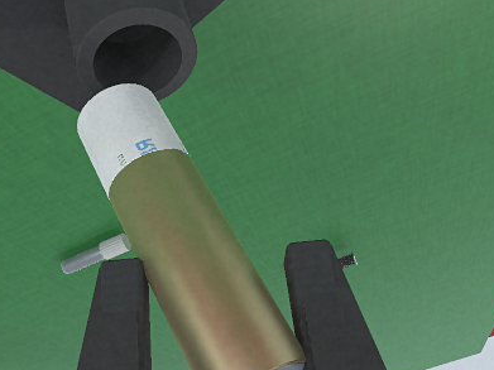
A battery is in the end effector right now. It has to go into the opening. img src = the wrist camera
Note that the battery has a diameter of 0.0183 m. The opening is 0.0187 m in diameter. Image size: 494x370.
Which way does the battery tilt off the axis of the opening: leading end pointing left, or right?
Left
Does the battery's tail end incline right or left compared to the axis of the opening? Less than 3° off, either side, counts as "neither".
Right
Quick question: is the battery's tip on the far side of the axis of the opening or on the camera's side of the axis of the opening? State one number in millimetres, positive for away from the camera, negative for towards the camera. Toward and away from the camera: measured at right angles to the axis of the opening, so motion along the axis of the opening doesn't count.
8.0
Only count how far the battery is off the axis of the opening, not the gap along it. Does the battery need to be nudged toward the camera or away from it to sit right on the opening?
Toward it
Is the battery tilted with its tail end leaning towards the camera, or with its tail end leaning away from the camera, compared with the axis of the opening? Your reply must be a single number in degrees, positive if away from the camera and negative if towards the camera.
0
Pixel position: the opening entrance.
(138, 63)
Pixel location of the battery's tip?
(117, 117)
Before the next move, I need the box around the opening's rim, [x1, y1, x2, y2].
[93, 24, 182, 96]
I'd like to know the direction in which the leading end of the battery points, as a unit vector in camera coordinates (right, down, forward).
[-0.42, -0.80, 0.43]
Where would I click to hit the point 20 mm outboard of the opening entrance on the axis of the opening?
(157, 136)
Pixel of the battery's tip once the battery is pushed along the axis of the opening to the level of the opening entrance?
(113, 97)
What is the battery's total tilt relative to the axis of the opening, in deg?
12
